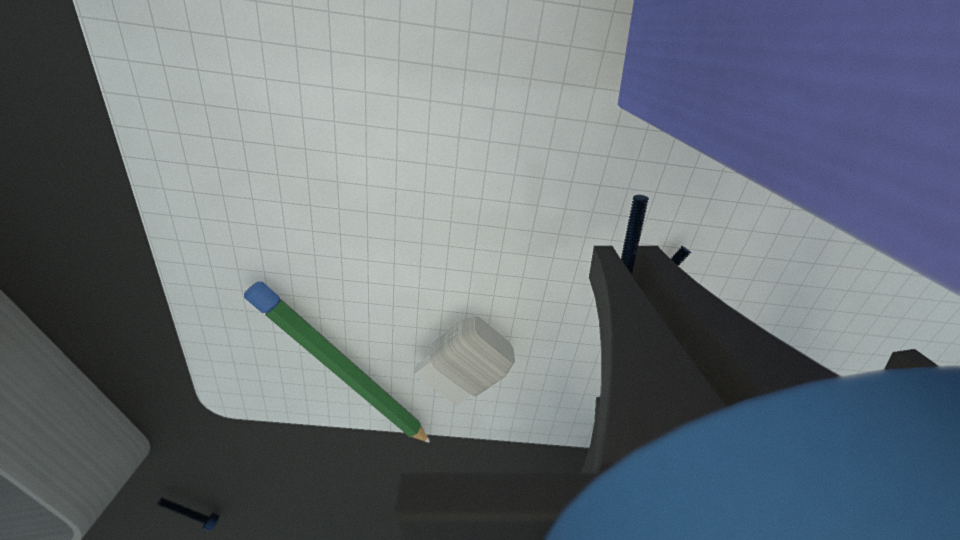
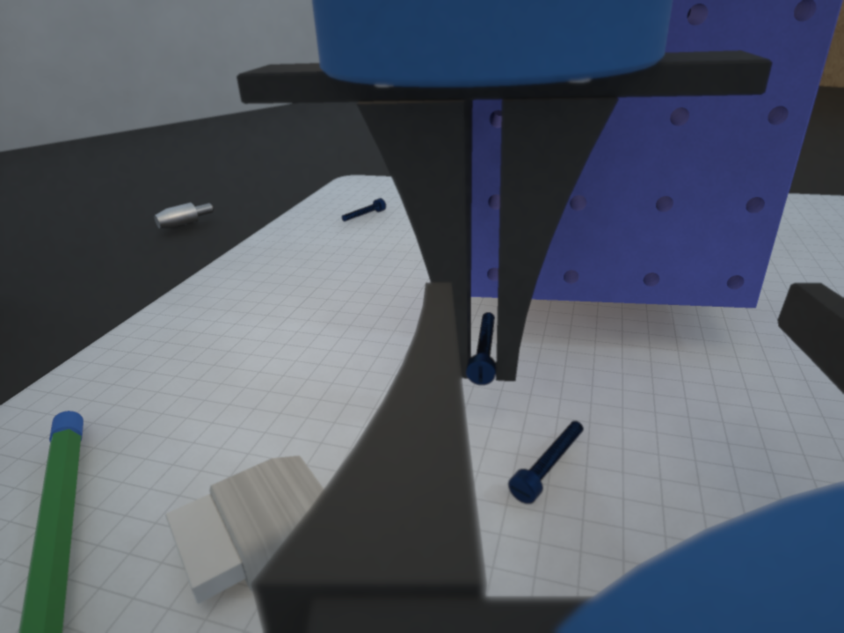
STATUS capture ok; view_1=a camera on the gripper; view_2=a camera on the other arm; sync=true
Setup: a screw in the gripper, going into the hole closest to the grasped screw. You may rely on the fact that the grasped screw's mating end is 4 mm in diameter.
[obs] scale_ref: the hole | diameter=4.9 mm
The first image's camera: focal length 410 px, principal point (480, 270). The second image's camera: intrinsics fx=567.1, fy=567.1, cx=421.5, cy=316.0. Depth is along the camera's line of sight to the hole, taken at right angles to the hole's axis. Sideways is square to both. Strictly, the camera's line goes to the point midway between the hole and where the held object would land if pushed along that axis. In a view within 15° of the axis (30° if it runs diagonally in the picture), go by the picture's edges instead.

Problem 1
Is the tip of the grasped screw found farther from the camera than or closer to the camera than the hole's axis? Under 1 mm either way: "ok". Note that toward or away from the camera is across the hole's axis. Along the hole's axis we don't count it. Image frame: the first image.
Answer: farther
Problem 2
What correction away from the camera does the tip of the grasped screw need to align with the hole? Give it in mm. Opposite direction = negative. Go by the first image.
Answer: -3.9
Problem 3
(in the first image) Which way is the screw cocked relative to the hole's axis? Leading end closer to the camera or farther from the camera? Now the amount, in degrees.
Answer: 0°
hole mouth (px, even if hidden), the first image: (668, 114)
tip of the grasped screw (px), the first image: (641, 197)
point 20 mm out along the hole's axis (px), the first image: (649, 200)
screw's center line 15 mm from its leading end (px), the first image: (630, 249)
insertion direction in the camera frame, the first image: [0.00, -0.86, -0.50]
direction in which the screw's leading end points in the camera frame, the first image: [0.00, -0.86, -0.51]
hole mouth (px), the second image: (494, 274)
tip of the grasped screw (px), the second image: (488, 317)
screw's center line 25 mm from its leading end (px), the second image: (481, 365)
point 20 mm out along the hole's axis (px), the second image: (490, 303)
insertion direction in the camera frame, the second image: [0.17, -0.49, 0.85]
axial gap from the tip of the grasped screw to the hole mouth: 20.7 mm
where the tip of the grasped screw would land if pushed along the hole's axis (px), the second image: (492, 286)
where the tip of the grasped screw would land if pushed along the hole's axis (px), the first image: (658, 110)
